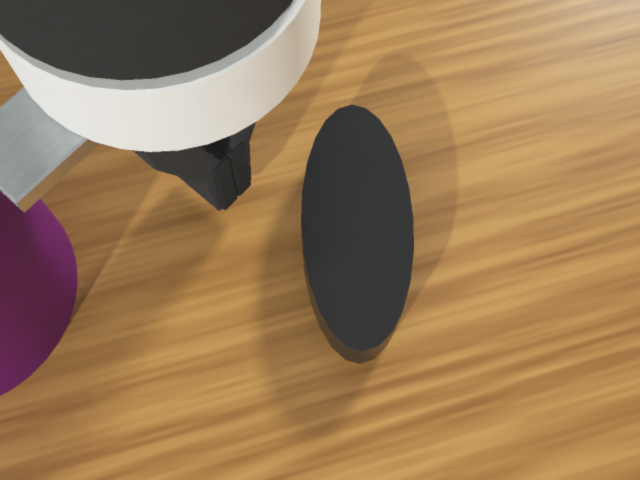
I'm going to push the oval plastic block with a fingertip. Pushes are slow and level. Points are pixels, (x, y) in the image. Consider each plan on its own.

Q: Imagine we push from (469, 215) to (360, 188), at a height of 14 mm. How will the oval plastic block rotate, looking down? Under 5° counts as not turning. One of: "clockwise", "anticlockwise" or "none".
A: anticlockwise

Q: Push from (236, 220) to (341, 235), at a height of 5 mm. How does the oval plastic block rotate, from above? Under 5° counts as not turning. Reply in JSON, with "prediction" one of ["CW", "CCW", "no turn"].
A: {"prediction": "no turn"}

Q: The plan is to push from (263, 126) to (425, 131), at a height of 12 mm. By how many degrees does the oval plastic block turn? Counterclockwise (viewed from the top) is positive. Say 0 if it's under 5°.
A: -49

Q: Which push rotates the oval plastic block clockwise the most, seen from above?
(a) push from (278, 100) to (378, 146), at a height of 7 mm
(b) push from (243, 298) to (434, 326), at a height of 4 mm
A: (a)

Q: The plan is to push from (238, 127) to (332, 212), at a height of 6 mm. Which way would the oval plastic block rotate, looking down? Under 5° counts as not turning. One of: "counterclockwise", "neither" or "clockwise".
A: clockwise

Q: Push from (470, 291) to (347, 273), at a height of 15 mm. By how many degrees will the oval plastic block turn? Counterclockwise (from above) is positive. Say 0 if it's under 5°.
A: -38

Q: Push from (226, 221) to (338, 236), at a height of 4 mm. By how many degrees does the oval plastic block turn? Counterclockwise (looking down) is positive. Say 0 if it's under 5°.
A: 0
